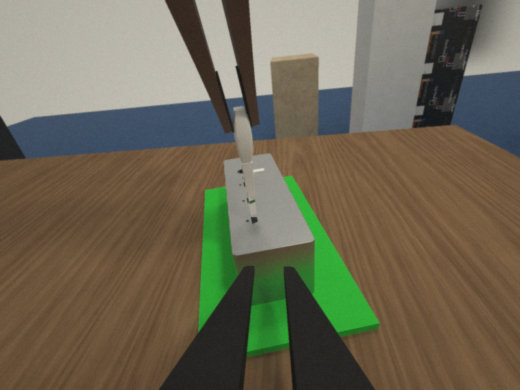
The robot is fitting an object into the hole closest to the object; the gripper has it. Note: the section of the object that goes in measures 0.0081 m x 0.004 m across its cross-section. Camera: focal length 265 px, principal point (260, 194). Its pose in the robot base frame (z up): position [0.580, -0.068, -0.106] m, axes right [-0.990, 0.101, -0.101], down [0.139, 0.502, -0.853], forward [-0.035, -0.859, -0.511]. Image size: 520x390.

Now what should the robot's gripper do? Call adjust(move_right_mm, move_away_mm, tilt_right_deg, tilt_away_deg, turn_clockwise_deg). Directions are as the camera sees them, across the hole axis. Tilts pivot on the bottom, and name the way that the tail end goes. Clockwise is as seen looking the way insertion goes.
adjust(0.0, 0.1, 0, 0, 0)
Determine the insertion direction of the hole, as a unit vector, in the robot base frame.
[0.00, 0.00, -1.00]
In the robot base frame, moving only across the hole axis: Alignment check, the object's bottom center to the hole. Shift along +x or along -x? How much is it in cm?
0.00 cm
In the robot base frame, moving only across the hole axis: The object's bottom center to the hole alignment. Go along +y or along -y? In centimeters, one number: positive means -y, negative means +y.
0.01
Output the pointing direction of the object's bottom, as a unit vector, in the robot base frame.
[0.00, 0.00, -1.00]
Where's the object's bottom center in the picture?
(253, 212)
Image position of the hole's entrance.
(254, 219)
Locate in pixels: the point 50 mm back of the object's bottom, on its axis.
(243, 141)
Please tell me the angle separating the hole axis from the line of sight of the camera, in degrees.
54 degrees
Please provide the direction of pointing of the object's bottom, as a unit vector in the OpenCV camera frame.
[0.10, 0.85, 0.51]
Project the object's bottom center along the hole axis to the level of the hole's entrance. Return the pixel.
(254, 219)
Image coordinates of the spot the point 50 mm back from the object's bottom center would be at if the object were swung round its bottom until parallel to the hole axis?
(243, 141)
